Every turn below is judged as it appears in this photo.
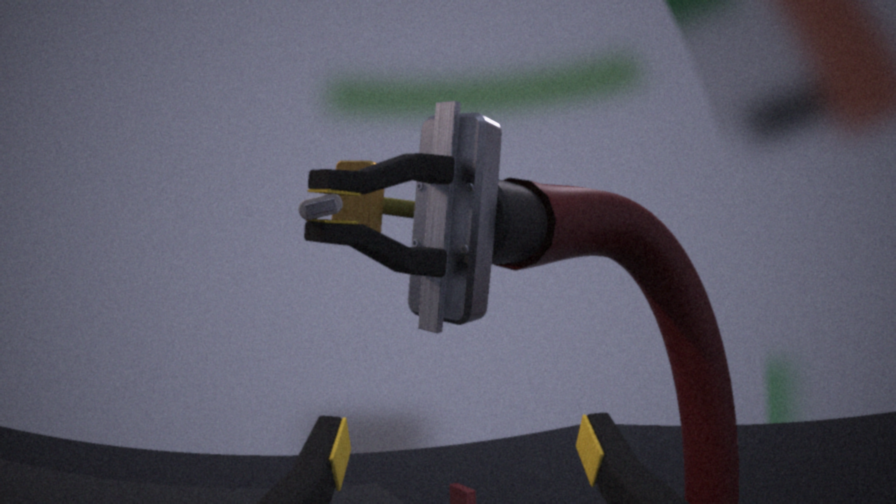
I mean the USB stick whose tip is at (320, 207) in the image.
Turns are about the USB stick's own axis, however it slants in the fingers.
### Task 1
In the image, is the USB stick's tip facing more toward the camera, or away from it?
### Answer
Toward
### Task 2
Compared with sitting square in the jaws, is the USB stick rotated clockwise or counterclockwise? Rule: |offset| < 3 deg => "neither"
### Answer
Counterclockwise
